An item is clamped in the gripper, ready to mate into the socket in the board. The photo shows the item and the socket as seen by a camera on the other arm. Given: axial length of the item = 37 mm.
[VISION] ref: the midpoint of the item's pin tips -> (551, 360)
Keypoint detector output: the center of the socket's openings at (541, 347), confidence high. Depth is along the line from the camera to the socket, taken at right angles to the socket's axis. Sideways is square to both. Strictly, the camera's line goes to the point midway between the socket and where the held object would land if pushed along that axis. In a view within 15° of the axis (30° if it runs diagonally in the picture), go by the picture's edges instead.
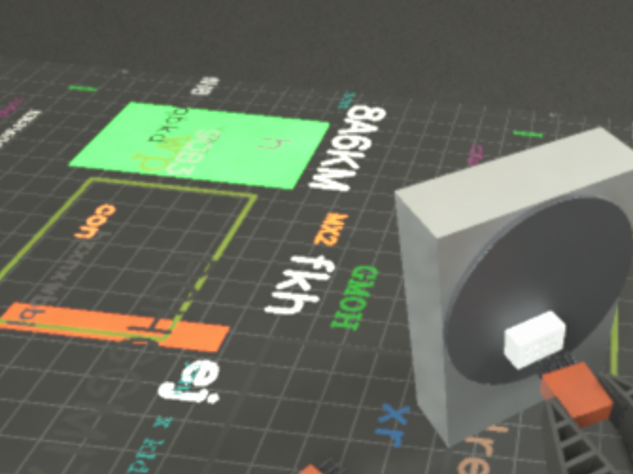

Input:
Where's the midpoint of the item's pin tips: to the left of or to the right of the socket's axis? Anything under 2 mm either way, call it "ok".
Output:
ok
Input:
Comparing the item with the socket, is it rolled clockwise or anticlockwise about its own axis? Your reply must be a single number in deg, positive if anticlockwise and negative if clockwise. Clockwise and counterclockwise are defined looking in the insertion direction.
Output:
-1
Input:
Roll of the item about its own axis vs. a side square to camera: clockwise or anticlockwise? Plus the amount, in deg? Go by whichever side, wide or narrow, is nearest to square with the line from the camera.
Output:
27° clockwise
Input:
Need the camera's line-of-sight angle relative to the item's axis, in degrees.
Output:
56
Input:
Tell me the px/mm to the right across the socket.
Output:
2.1
